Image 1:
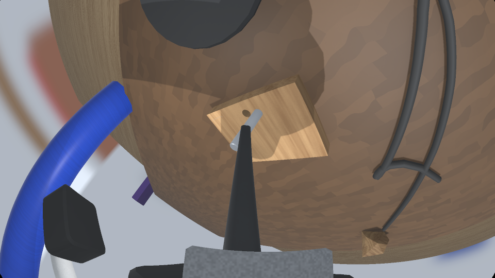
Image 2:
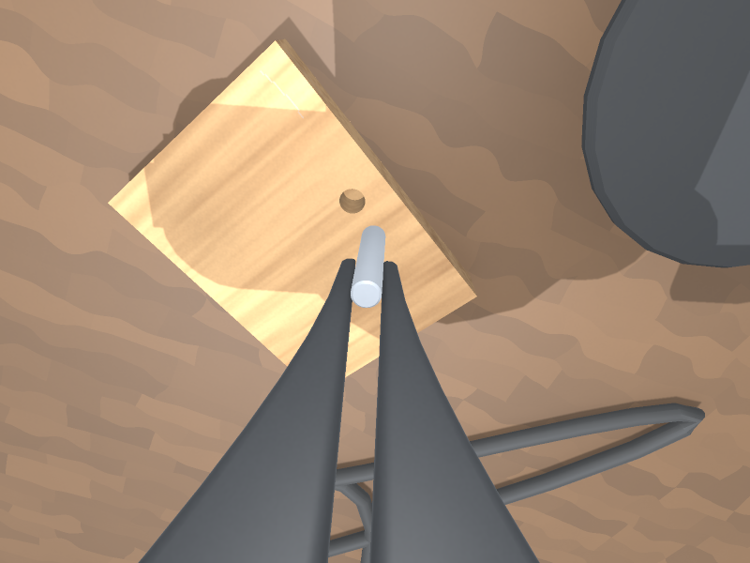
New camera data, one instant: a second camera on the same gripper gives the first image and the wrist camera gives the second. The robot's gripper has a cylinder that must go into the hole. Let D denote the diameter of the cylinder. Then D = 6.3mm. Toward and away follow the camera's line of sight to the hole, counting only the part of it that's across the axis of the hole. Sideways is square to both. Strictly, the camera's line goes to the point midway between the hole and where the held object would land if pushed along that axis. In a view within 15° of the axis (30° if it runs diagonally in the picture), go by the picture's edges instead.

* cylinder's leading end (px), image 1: x=258, y=112
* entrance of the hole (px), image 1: x=246, y=113
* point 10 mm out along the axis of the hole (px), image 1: x=240, y=122
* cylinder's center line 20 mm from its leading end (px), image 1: x=244, y=132
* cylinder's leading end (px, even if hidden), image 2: x=373, y=236
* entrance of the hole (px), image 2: x=352, y=201
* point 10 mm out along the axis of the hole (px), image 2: x=349, y=215
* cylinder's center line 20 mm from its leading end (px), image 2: x=369, y=268
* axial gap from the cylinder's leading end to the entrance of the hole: 0.9 mm
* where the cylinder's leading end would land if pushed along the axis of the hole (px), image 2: x=373, y=234
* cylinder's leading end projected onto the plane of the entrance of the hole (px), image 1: x=259, y=111

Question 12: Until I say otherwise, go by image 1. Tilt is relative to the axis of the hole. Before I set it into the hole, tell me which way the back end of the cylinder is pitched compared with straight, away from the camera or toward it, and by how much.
Away from the camera by 2°

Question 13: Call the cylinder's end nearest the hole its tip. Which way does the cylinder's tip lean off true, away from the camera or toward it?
Toward

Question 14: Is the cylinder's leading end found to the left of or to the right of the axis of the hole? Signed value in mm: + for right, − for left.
6.5

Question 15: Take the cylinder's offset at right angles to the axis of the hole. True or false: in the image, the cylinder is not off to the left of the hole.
True

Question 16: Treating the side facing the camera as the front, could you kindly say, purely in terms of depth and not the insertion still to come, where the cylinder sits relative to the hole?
In front of it

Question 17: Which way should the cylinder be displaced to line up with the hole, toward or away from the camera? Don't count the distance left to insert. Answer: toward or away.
away
